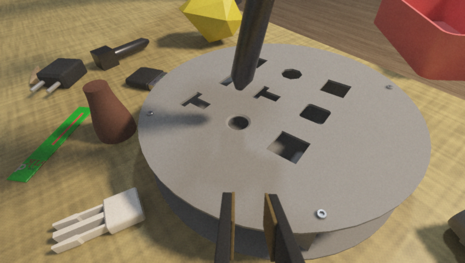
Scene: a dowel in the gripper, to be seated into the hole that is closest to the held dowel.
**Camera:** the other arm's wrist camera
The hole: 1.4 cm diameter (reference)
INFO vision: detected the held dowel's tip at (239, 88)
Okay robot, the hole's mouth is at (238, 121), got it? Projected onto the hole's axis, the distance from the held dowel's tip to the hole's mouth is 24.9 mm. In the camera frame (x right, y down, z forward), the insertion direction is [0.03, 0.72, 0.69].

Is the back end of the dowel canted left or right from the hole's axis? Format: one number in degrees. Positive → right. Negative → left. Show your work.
Lower end at (239, 88)
30 mm back along its center line: (250, 39)
If it were straight, that would be at (238, 39)
The difference has a component of 12.4 px right
At about 1.93 px/mm, that's 12.4 / 1.93 = 6.4 mm
Its back end leans asin(6.4 / 30) = 12° that way, so its lower end points left
So: 12
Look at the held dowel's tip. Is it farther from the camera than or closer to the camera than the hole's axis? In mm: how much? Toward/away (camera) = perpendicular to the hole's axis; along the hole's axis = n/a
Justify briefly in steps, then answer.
Lower end at (239, 88), hole at (238, 121)
Gap along the axis ≈ 24.9 mm
Pushed straight in, it lands at (239, 119)
Its miss has a component of 2.5 px farther from the camera
Scale that way ≈ 0.98 px/mm
Offset = 2.5 / 0.98 = 2.6 mm
So: farther, 2.6 mm
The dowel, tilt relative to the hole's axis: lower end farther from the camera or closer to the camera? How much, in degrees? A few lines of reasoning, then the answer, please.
If it were straight, the dowel would be seen about 56° from end-on
It's seen about 59° from end-on
Its back end leans 59 - 56 = 3° farther from the camera, so its lower end points closer to the camera
So: closer, 3 degrees
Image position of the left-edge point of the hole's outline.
(227, 122)
